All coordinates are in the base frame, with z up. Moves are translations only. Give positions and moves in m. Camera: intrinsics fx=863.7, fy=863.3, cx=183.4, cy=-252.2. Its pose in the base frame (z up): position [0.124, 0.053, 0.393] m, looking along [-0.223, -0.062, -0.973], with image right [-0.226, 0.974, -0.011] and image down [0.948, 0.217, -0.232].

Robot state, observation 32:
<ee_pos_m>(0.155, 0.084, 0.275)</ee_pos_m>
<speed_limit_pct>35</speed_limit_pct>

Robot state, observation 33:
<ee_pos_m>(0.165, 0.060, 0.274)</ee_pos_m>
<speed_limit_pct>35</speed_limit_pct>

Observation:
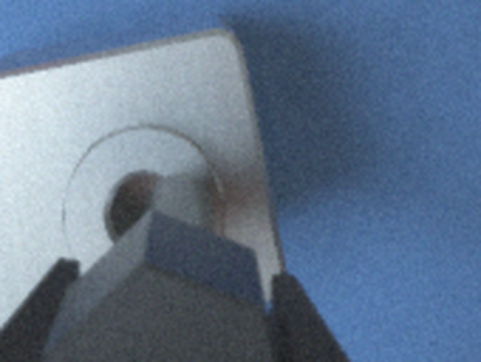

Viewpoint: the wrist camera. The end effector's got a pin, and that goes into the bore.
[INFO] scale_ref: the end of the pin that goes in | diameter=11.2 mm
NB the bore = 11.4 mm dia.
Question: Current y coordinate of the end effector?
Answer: 0.060 m
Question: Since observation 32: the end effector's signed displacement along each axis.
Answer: (0.010, -0.024, -0.001)
